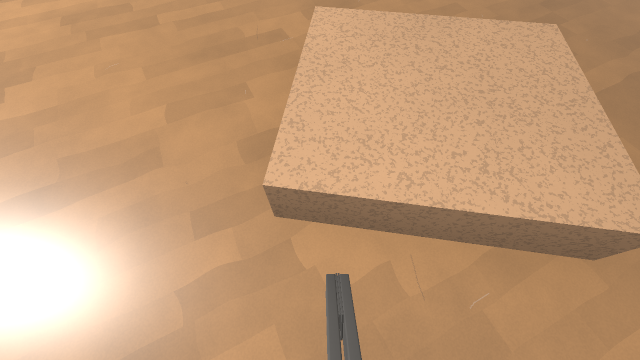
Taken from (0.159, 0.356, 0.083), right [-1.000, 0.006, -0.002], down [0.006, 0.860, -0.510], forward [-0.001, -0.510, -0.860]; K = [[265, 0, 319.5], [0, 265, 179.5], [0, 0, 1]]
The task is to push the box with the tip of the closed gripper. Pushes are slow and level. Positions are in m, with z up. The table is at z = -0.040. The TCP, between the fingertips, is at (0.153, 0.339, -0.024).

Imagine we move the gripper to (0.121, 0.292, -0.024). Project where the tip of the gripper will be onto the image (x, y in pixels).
(400, 177)

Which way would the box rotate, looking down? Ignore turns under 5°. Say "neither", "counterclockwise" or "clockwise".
neither
